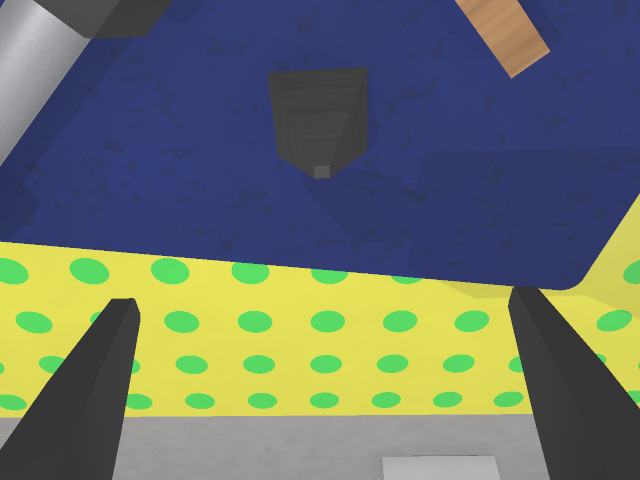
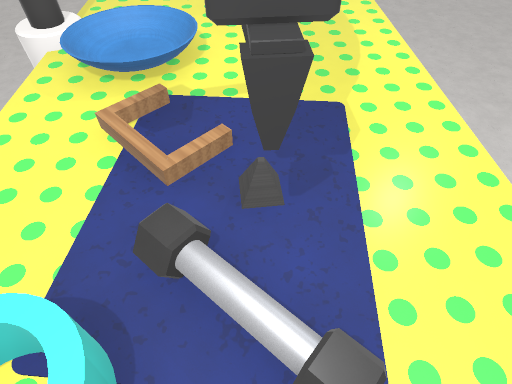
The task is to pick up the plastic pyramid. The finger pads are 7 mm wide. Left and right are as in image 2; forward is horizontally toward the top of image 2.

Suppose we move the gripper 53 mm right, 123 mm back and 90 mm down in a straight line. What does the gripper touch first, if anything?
The dumbbell
